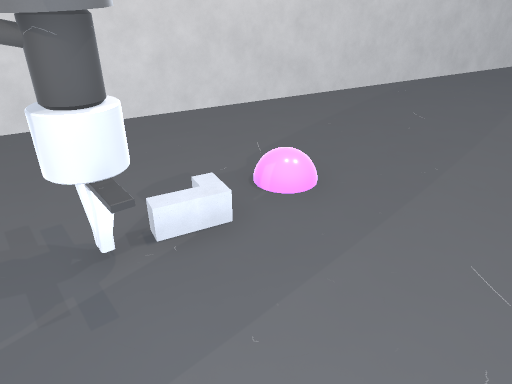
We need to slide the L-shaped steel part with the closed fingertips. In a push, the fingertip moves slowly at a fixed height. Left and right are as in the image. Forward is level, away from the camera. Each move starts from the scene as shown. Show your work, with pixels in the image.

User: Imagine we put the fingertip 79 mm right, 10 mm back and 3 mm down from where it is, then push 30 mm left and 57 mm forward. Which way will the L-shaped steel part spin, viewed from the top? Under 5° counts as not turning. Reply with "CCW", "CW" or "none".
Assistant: Center of mass: [195, 205]
Path: [201, 256] to [176, 219]
Looking along the push, its line passes 18 mm left of the center of mass.
Pushing on the left turns it clockwise.
Answer: CW

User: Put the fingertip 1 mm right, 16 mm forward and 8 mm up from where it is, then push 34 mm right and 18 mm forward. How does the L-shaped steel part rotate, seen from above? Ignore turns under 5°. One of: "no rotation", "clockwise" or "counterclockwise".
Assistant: Center of mass: [195, 205]
Path: [111, 226] to [156, 215]
The line of the push goes through the center of mass.
That leaves almost no lever to turn it.
Answer: no rotation

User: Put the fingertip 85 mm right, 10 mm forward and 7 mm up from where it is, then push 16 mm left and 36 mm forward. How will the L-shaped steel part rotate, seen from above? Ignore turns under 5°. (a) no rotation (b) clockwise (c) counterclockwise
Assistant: Center of mass: [195, 205]
Path: [210, 232] to [197, 211]
The line of the push goes through the center of mass.
That leaves almost no lever to turn it.
Answer: a
